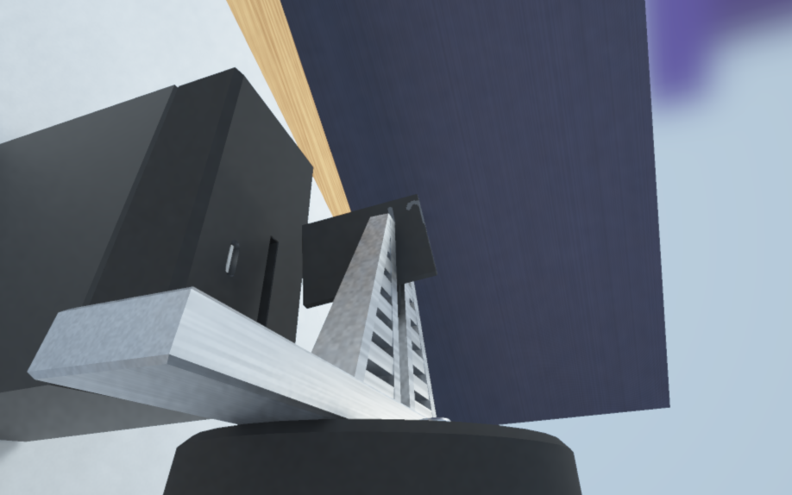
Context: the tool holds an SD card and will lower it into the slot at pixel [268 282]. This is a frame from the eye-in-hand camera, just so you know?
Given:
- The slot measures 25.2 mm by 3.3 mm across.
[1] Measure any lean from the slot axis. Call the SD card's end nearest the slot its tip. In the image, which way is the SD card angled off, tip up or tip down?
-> Tip down

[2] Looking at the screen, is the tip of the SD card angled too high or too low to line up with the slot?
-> Too low

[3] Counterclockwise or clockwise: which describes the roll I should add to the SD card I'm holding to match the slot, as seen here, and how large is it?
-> Counterclockwise, 2°.

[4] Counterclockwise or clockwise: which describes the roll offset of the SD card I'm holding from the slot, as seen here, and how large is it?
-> Clockwise, 2°.

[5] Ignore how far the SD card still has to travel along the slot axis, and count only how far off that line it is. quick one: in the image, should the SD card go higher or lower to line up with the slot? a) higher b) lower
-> b

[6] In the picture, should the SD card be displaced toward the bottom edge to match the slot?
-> Yes

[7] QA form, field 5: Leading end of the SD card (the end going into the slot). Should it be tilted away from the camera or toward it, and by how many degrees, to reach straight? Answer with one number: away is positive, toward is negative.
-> 8°

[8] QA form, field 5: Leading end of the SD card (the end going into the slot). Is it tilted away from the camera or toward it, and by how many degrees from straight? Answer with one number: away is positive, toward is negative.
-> -8°

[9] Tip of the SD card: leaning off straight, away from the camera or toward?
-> Toward

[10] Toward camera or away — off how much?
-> 4.6 mm away from the camera.

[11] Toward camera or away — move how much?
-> 4.6 mm toward the camera.

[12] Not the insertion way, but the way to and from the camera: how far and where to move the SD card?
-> 4.6 mm closer to the camera
